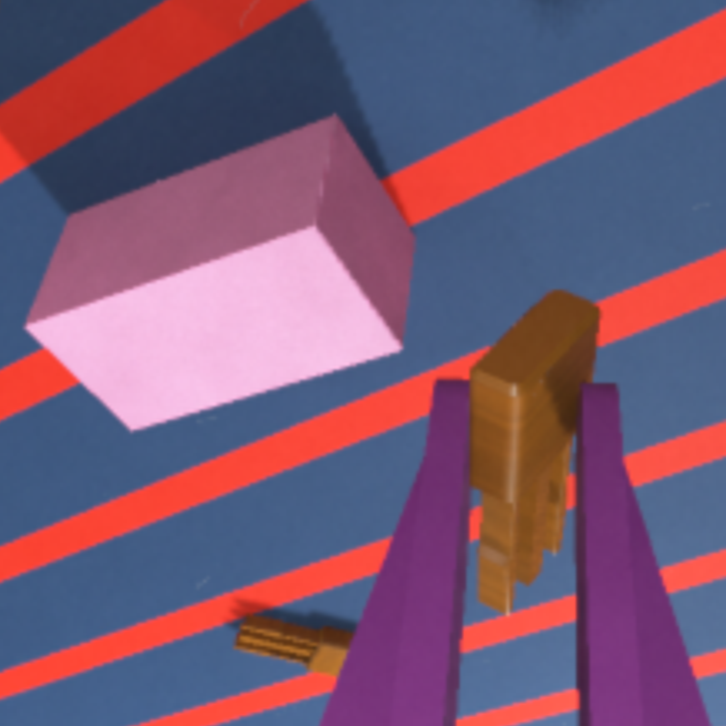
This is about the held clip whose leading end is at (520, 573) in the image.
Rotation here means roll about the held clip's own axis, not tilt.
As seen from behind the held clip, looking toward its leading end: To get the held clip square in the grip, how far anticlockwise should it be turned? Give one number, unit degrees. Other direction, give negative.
30
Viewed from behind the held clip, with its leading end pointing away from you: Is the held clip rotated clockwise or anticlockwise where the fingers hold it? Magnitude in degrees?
30 deg clockwise
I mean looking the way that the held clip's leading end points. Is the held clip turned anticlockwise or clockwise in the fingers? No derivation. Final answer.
clockwise
